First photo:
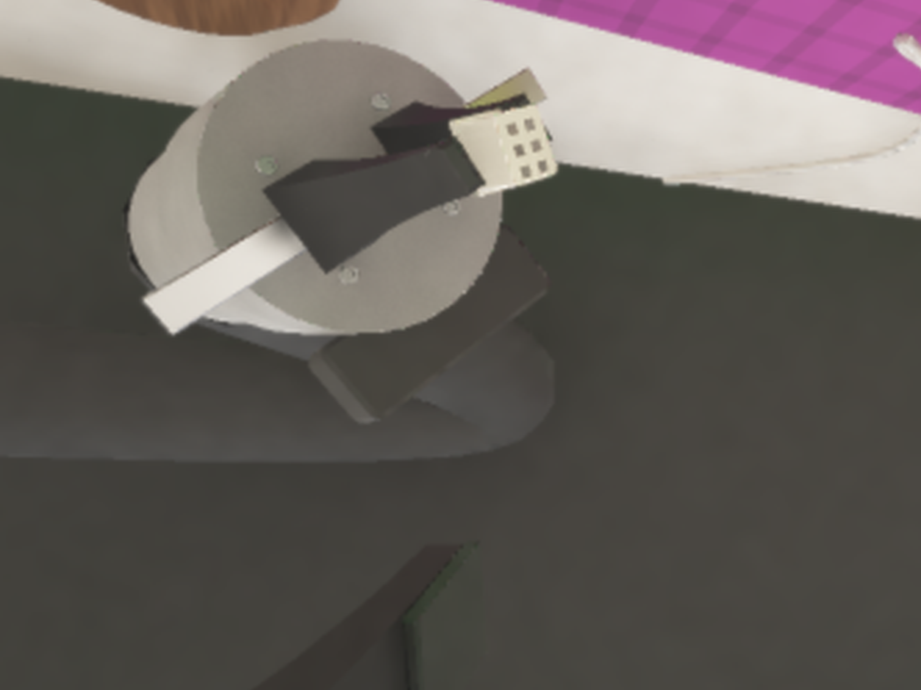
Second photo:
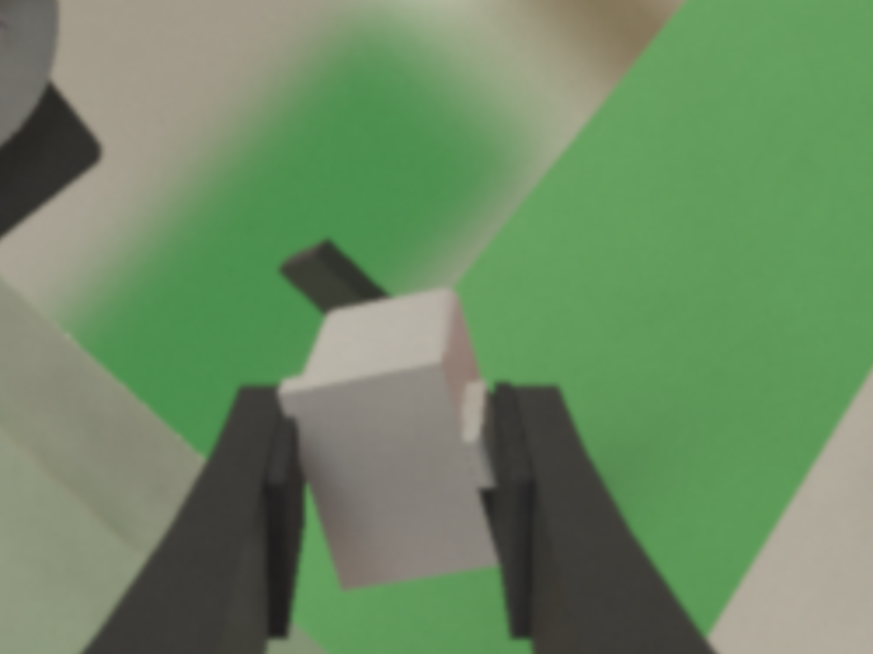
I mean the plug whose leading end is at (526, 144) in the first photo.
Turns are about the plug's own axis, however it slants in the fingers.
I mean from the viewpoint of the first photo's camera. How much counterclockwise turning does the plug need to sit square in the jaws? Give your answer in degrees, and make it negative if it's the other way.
15
